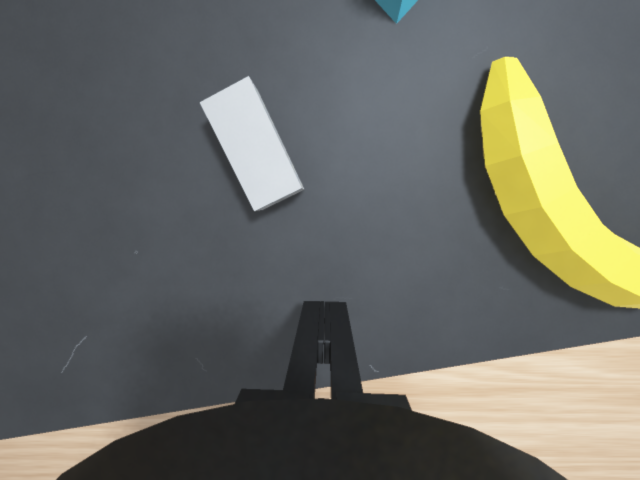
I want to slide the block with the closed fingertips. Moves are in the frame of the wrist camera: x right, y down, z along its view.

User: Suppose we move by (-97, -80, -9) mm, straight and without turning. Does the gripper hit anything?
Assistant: No.

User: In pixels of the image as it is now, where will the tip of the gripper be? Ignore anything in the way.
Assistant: (129, 152)
